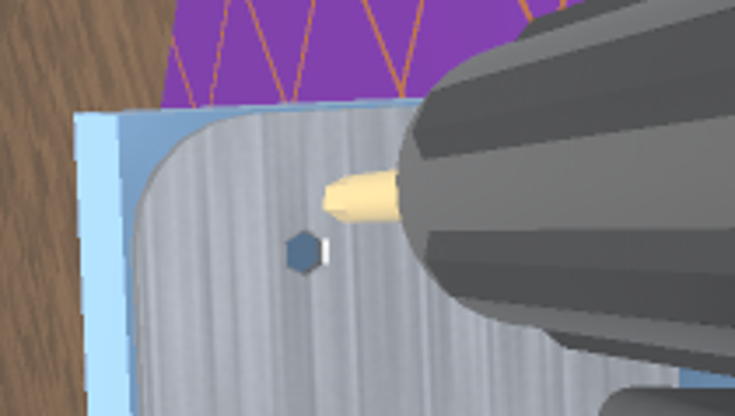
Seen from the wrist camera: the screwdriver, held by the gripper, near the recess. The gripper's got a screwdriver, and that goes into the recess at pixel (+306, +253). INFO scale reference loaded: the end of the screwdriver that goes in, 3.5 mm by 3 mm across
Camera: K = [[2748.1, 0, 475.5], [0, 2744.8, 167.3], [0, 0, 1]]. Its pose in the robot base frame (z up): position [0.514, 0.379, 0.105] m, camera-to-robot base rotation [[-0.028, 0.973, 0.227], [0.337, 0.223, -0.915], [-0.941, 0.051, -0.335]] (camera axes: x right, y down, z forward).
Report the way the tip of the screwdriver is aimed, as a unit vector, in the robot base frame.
[0.25, -0.96, -0.13]

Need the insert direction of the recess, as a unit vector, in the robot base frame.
[0.20, -0.98, 0.00]

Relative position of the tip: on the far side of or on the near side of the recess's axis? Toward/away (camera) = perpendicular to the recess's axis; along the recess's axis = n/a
Near side

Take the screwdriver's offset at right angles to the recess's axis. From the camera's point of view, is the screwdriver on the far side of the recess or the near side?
The near side

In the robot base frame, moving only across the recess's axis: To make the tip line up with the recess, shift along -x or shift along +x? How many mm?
5.7 mm +x

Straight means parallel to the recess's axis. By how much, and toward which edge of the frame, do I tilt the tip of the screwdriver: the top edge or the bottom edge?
2° toward the top edge

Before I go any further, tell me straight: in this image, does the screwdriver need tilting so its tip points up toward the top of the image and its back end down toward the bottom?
Yes

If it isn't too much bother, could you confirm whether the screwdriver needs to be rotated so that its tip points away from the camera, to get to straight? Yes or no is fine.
No

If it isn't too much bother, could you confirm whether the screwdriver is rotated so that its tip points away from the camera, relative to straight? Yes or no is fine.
Yes
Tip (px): [343, 199]
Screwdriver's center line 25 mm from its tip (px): [403, 194]
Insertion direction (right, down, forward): [-0.34, -0.03, 0.94]
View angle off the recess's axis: 16°
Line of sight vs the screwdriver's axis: 9°
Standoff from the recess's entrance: 26.5 mm
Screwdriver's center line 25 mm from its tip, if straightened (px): [453, 214]
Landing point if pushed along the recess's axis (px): [252, 187]
